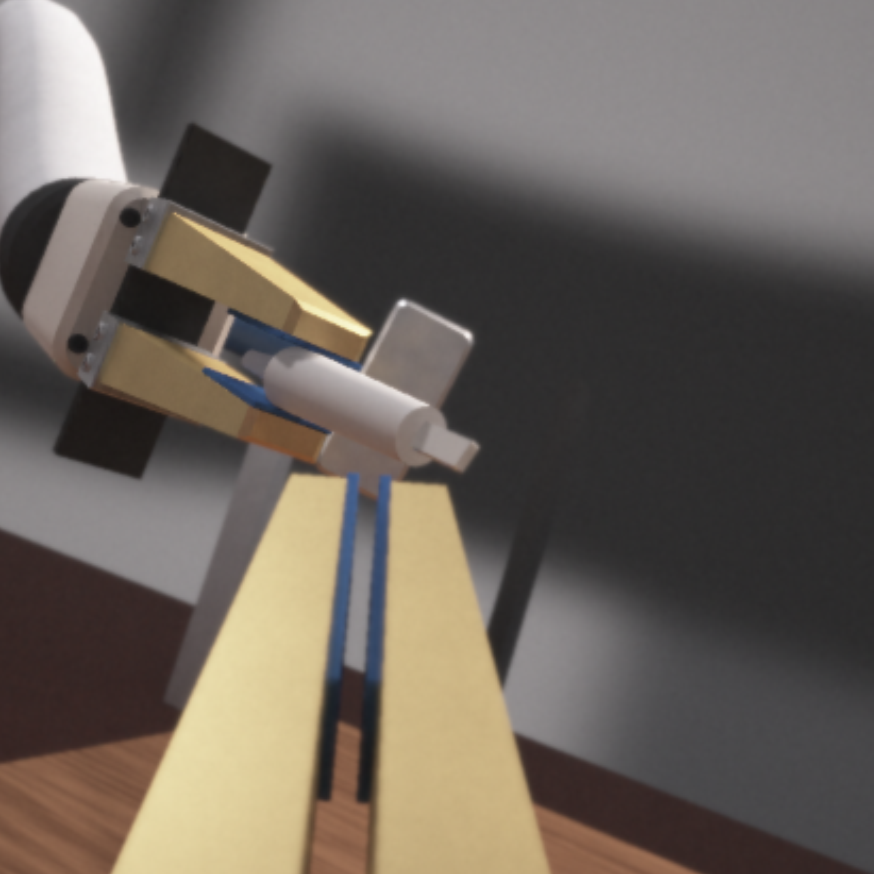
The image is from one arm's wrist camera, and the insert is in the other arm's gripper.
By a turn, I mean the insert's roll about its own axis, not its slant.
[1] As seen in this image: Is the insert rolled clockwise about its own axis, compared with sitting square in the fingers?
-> yes

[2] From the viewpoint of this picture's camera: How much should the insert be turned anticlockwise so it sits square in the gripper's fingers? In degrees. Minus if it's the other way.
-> 16
